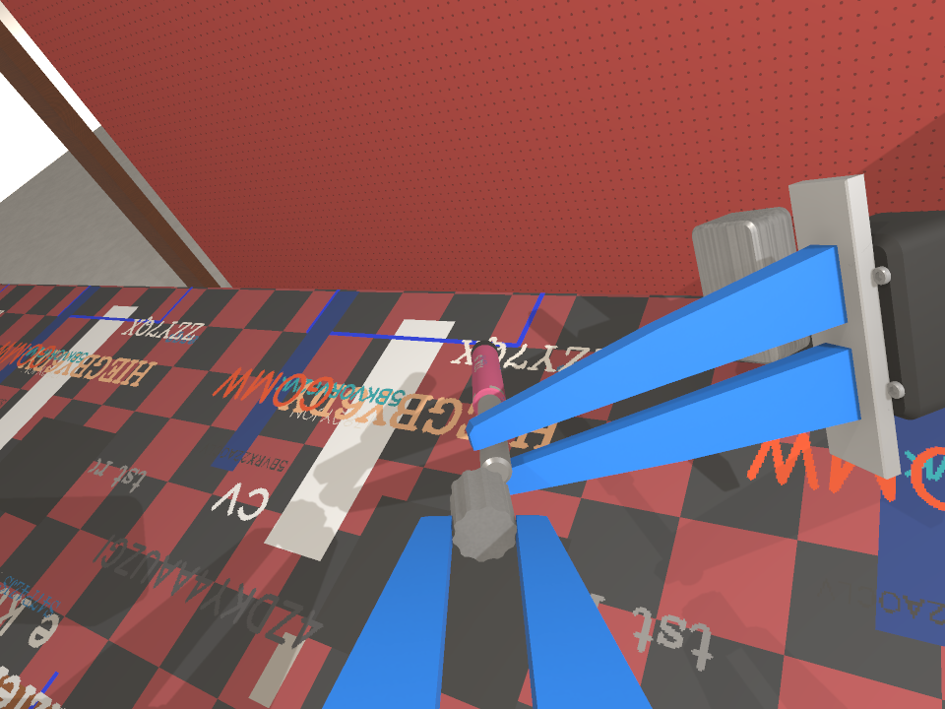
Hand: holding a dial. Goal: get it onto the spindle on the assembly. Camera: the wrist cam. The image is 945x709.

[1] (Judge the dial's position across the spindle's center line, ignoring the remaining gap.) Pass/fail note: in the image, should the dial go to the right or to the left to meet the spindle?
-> To the right
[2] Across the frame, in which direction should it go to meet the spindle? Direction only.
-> right
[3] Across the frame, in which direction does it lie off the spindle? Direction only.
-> left
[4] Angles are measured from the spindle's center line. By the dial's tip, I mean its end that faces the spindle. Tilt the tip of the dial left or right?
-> Right
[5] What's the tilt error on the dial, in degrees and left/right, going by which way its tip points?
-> 3° left
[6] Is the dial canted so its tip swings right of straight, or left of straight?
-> Left
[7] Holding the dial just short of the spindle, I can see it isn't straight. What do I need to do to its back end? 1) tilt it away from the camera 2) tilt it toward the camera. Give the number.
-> 2
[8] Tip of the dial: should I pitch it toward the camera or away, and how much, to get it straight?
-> Away, 6°
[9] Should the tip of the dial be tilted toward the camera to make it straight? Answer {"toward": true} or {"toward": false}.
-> {"toward": false}
